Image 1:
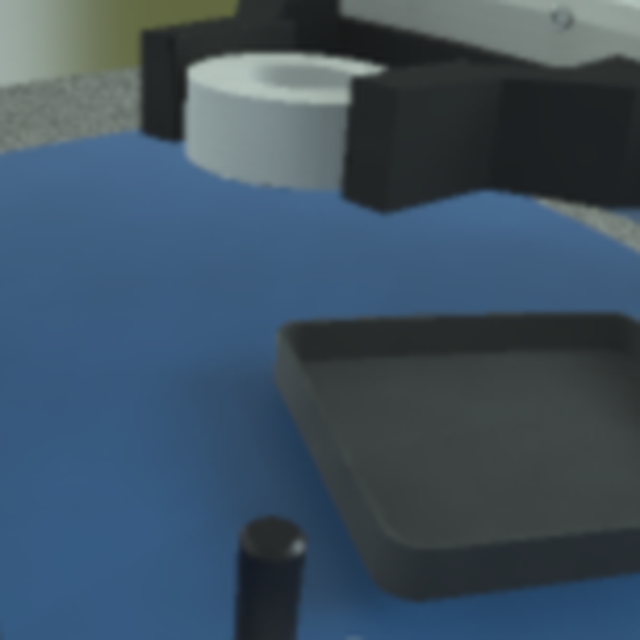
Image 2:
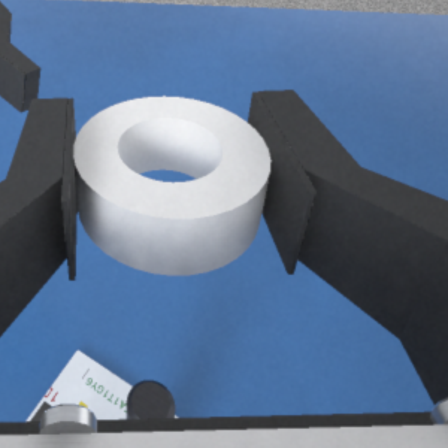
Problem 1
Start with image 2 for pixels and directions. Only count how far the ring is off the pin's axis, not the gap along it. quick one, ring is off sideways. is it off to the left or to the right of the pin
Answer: to the right

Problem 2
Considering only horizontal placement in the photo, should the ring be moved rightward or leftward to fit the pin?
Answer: It should be moved leftward.

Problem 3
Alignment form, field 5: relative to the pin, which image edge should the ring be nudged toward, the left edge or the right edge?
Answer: Left edge
